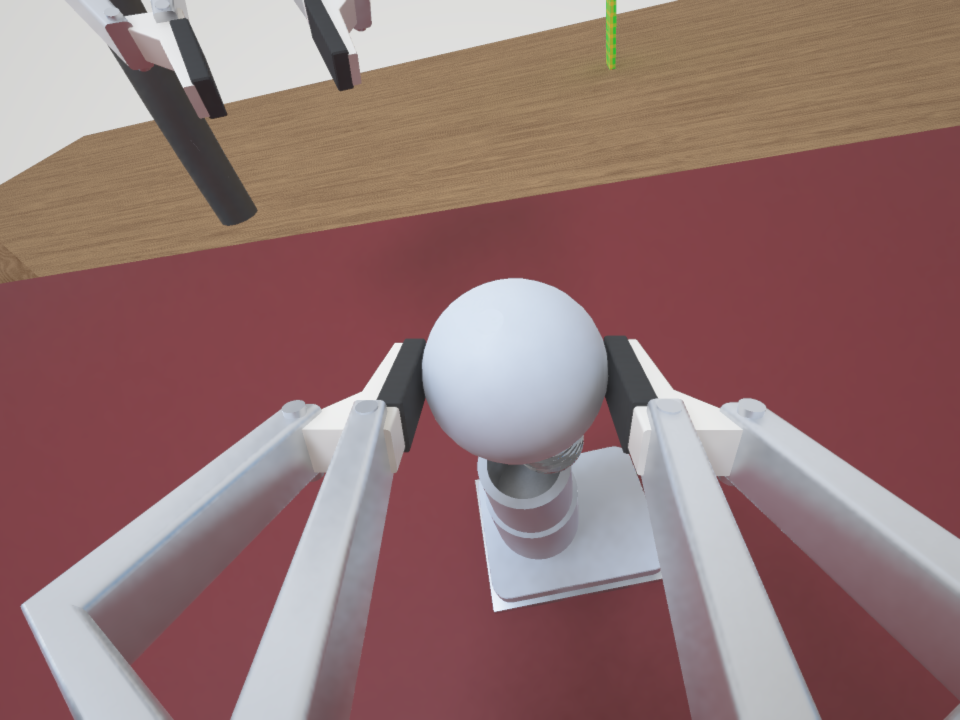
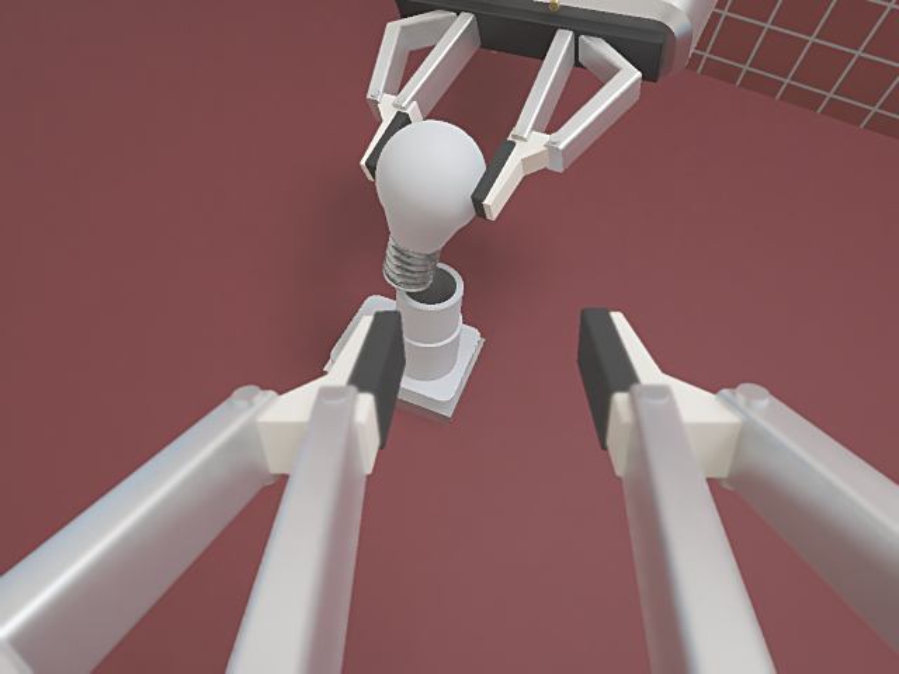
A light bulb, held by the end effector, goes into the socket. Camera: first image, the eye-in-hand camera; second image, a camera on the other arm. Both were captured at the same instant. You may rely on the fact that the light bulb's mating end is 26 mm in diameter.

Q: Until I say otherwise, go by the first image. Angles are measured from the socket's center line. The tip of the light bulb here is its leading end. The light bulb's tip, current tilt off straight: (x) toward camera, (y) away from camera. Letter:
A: y

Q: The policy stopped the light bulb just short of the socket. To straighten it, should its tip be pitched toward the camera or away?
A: Its tip should be pitched toward the camera.

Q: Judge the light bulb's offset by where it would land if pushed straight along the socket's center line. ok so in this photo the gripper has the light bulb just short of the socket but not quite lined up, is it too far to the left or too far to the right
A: too far to the right

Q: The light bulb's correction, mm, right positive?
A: -10.6 mm

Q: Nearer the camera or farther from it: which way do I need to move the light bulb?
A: Nearer the camera.

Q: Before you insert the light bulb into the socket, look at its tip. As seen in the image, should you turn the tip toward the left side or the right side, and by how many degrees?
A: The left side, 7 degrees

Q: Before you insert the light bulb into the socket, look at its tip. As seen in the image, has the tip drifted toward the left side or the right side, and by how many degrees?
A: The right side, 7 degrees

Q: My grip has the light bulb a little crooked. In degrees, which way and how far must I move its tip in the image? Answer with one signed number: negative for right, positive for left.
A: 7°
